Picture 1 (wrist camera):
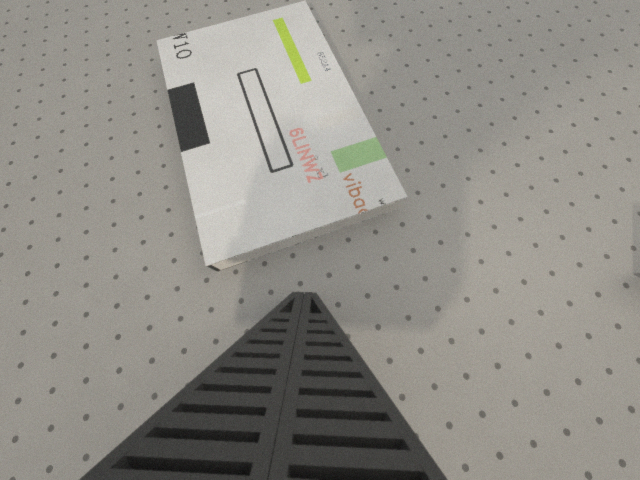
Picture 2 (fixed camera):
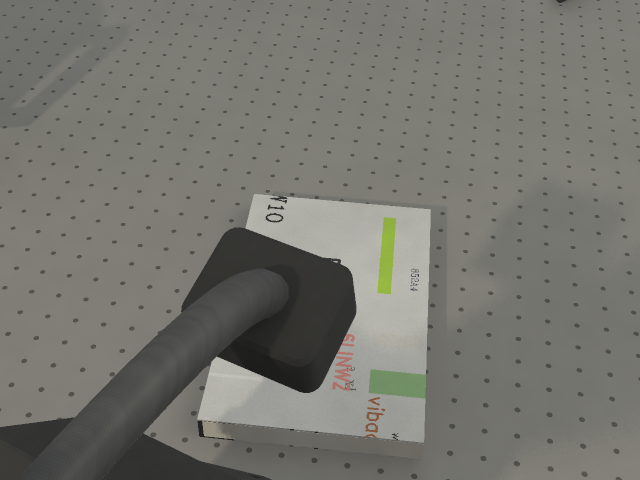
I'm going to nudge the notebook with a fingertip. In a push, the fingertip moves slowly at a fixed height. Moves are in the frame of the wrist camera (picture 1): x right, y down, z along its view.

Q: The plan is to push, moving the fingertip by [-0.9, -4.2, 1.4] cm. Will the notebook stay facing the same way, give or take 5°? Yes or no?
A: Yes

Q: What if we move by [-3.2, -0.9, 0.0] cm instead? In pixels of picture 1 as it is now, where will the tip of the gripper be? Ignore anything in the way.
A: [229, 283]
